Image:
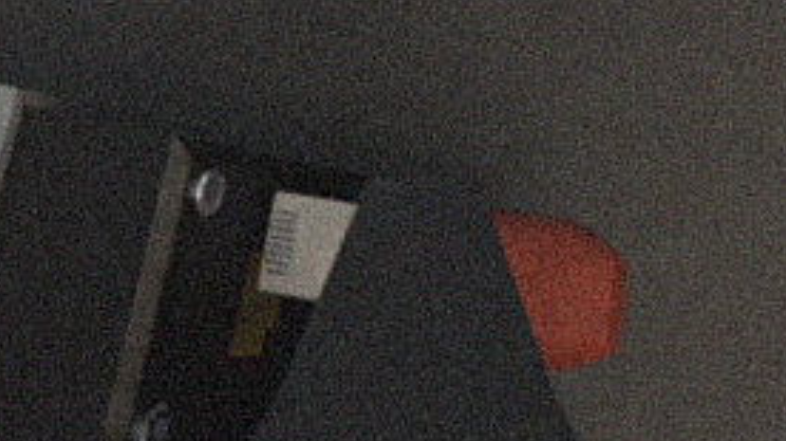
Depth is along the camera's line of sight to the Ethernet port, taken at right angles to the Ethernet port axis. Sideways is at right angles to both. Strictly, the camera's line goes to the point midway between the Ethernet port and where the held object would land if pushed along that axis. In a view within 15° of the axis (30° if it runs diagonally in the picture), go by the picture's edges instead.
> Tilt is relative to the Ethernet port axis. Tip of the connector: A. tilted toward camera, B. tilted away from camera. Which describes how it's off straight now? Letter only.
A
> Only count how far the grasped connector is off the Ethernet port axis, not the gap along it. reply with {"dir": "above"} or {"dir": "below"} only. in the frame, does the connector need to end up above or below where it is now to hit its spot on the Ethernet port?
{"dir": "below"}
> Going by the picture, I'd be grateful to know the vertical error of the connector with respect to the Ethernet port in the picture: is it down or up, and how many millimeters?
Up, 7.7 mm
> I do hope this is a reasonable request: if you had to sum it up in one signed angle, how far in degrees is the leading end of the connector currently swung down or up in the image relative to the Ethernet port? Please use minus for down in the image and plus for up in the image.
-3°
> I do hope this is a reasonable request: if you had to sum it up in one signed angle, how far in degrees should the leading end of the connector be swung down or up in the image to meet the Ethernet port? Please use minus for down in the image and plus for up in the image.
+3°
